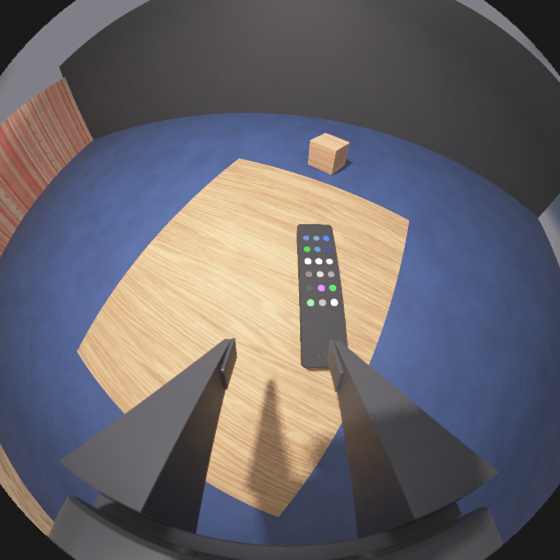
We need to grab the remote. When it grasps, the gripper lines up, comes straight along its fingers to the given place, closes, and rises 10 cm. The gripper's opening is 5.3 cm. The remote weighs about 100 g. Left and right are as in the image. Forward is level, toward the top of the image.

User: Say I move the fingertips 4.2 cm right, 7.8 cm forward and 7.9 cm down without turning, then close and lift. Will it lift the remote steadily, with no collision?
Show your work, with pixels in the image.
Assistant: Open fingertips: [296, 285] and [345, 286]
Their height above the table: 1.3 cm
Way in: clear.
The fingers overlap it by 1.3 cm from their tips.
Width at the pads: 4.3 cm
Once gripped, the pads press on it head-on.
Weight: about 100 g
Center of mass: [319, 288]
The pads can hold that.
Answer: Yes

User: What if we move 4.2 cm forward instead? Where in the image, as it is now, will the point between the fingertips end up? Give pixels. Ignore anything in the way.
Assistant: [282, 284]

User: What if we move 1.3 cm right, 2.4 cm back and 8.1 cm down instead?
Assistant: [296, 387]

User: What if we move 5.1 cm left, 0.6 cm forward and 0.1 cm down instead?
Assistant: [198, 336]
